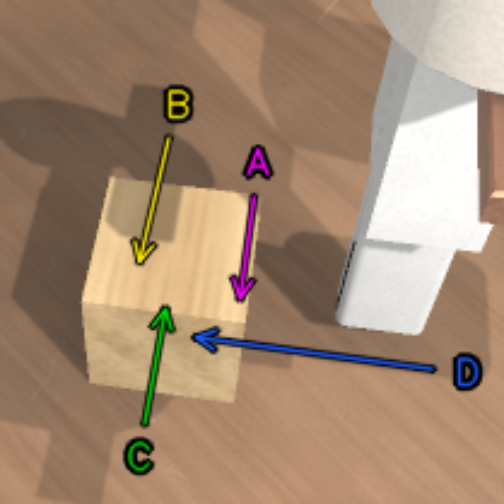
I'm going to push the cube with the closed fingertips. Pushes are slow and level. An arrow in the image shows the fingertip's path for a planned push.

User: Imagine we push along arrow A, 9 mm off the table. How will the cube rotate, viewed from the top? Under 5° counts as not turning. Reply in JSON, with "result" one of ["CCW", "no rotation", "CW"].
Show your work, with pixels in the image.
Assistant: The push goes from (254, 196) to (240, 298).
In the image, it goes mostly down.
The center of mass is at (173, 292). Projected to the push's height, it's at (172, 311).
The push's line passes right of the center of mass.
Pushing down, right of the center of mass, turns it clockwise.
Answer: {"result": "CW"}
